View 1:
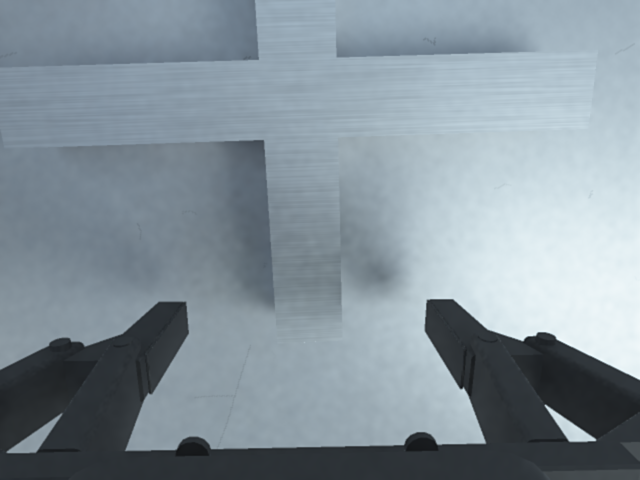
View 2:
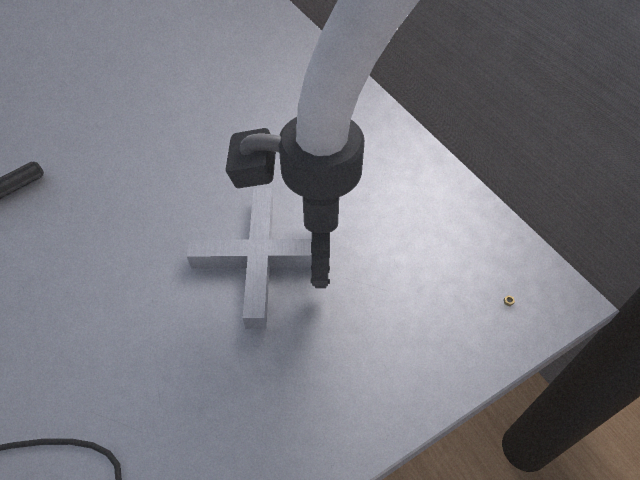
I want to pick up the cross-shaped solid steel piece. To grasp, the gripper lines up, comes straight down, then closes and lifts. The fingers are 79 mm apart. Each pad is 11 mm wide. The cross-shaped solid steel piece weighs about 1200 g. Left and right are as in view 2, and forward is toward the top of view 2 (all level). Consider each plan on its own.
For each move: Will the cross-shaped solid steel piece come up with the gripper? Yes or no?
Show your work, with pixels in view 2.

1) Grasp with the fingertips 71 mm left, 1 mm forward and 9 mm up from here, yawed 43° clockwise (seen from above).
Open fingertips: [226, 266] and [282, 222]
Their height above the table: 28 mm
Way in: clear.
Between the pads: nothing. They close 5 mm short of it.
Answer: No

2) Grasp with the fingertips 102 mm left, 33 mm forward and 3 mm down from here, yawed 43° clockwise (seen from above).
Open fingertips: [202, 247] and [257, 206]
Their height above the table: 16 mm
Way in: a finger hits the cross-shaped solid steel piece at [204, 247].
Answer: No
